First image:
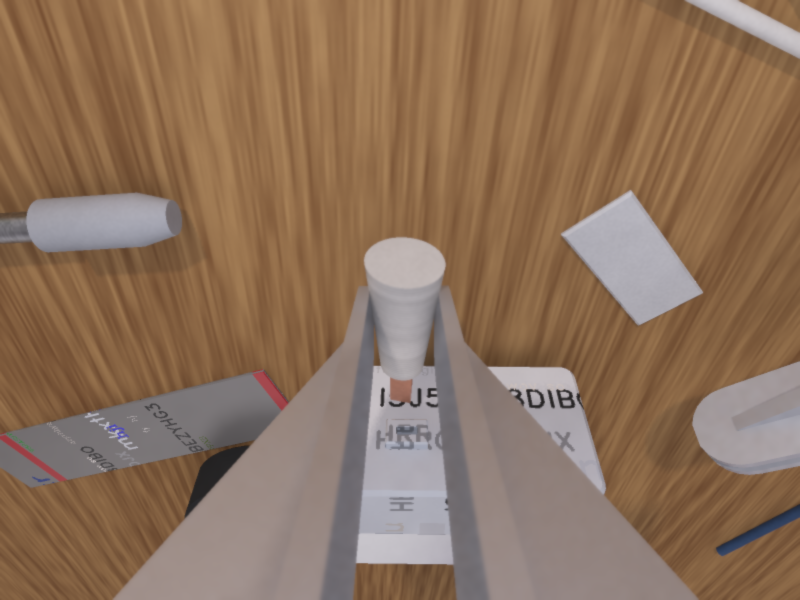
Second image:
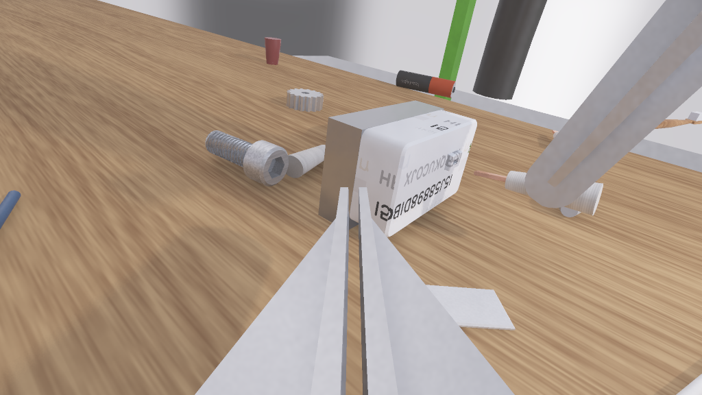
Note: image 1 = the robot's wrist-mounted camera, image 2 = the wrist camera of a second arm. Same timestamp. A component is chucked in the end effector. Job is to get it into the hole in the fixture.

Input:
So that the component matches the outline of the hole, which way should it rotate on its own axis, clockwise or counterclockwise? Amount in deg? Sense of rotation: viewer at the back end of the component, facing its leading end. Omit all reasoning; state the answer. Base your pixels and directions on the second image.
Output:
Counterclockwise, 10 degrees
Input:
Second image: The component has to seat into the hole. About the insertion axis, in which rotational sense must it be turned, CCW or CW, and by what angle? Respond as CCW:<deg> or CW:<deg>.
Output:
CCW:10
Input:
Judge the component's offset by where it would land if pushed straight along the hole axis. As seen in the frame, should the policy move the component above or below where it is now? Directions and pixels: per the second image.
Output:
Above
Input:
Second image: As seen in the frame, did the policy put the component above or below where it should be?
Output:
Below
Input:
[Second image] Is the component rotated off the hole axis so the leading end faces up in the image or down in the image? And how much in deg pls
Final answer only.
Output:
Down, 8 degrees
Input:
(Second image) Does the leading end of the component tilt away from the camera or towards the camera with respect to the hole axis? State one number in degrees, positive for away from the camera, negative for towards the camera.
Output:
4
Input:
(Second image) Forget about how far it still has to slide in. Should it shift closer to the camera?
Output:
Yes
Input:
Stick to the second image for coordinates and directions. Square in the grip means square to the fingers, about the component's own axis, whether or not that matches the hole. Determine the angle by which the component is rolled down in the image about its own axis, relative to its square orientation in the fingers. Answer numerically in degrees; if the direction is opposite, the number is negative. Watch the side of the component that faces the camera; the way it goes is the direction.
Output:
-11
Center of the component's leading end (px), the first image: (400, 398)
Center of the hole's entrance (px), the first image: (406, 430)
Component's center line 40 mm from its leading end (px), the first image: (404, 272)
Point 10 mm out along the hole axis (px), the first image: (406, 402)
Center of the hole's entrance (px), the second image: (456, 161)
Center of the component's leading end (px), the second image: (475, 172)
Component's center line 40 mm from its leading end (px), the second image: (589, 197)
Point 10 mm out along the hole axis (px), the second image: (479, 169)
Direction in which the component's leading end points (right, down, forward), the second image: [-0.77, -0.25, 0.59]
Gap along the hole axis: 9 mm
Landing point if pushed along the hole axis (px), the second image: (456, 165)
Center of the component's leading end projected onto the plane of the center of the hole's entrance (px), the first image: (401, 422)
